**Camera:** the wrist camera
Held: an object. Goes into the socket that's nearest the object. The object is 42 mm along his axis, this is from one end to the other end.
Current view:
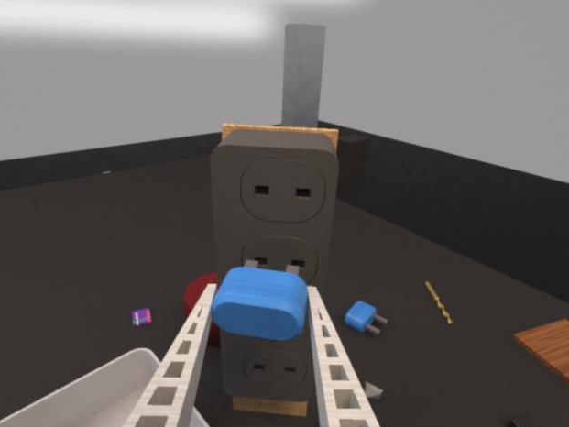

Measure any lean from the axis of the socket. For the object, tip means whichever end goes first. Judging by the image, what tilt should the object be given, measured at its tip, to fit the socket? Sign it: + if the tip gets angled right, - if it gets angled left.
-5.1°
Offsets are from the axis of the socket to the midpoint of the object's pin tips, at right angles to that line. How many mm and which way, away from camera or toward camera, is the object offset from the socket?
9.3 mm toward the camera.
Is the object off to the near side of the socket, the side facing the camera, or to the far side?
near
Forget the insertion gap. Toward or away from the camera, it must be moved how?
Away from the camera
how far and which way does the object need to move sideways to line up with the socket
3.4 mm right
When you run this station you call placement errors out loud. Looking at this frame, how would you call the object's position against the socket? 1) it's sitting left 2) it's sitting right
1
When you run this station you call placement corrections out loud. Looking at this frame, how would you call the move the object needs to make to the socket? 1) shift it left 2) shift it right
2
